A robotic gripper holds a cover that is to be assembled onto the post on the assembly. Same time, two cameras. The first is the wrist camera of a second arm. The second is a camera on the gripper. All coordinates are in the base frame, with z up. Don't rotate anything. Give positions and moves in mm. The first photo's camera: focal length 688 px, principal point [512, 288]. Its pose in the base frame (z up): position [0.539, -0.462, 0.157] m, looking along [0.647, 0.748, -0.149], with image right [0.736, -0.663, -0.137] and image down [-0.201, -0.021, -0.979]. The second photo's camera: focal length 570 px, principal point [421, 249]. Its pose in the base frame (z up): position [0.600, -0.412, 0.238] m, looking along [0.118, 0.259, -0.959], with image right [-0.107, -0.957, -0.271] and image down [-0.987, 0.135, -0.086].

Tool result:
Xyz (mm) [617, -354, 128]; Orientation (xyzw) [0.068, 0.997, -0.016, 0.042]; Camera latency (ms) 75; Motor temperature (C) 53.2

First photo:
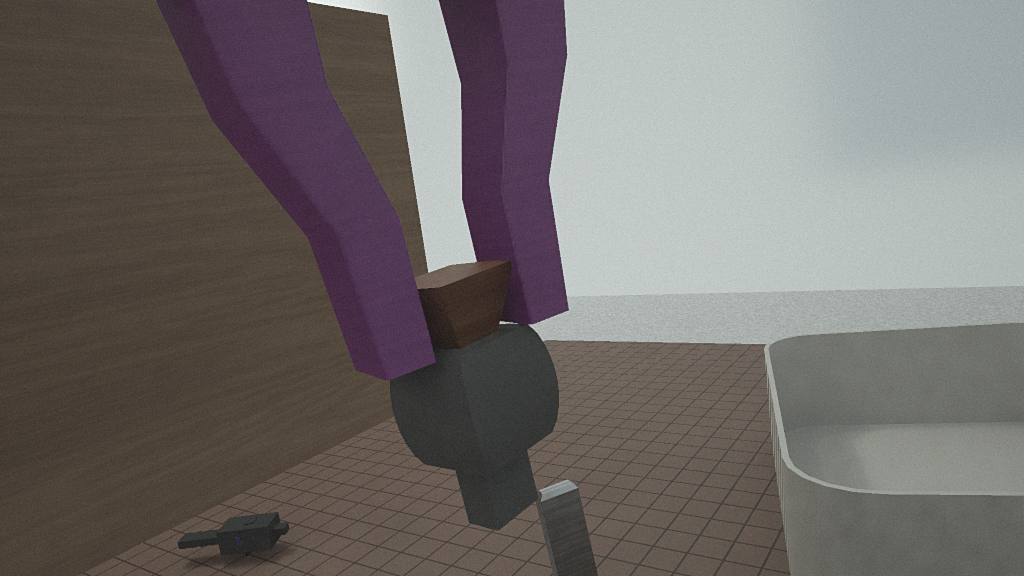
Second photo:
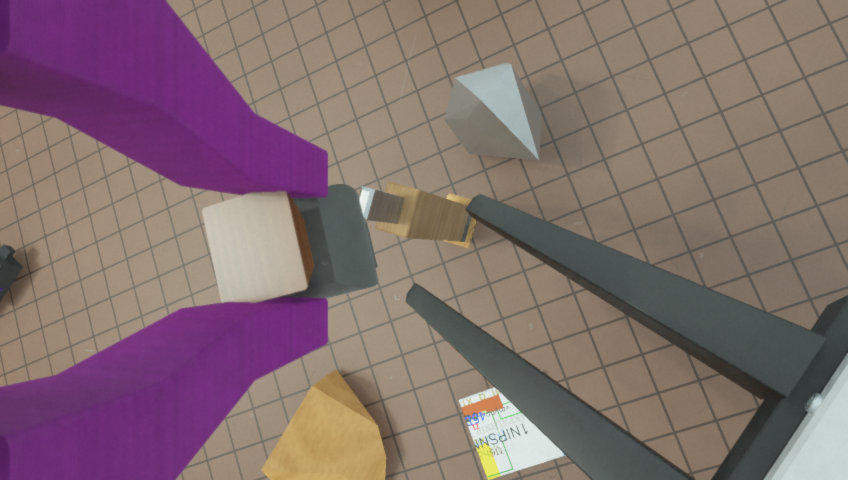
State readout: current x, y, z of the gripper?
[617, -354, 128]

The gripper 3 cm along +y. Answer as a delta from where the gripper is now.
[0, 30, 0]

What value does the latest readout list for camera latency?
75 ms
